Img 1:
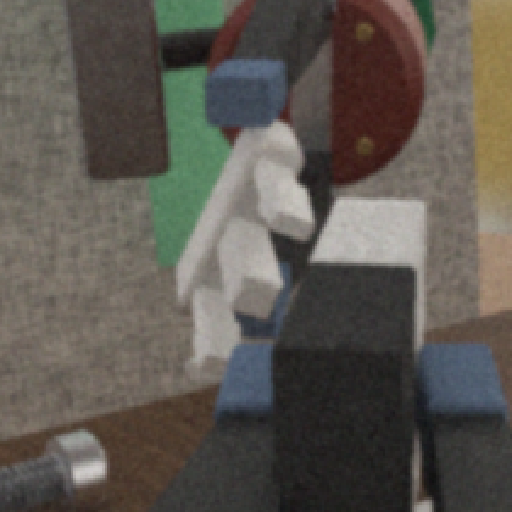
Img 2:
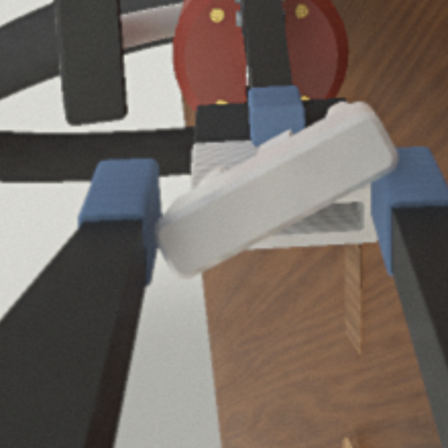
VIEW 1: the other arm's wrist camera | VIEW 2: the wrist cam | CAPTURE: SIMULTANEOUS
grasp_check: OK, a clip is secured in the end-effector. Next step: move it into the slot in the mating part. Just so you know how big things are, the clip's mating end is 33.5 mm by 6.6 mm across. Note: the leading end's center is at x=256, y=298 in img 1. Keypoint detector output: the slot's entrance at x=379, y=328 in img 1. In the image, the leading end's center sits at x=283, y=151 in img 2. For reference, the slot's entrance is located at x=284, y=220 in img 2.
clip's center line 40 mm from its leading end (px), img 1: x=233, y=201
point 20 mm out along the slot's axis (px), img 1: x=390, y=277
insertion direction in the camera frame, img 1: [-0.11, 0.25, -0.96]
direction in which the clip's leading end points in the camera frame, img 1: [0.21, 0.33, -0.92]
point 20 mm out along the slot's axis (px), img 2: x=292, y=279
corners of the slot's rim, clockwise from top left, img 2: x=203, y=210, x=364, y=201, x=364, y=230, x=205, y=239
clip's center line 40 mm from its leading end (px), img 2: x=274, y=197
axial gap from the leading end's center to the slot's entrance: 8.1 mm
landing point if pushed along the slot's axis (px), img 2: x=280, y=133
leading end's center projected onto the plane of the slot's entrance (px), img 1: x=244, y=319

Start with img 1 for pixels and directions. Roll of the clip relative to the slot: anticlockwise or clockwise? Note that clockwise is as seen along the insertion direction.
anticlockwise

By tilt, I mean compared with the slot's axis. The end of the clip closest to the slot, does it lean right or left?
It leans right.

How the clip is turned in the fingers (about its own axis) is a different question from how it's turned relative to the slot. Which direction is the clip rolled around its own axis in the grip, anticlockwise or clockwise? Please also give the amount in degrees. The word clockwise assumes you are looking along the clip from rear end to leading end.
anticlockwise, 26°

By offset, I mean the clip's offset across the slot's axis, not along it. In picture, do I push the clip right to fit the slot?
Yes

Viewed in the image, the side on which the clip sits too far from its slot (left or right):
Left
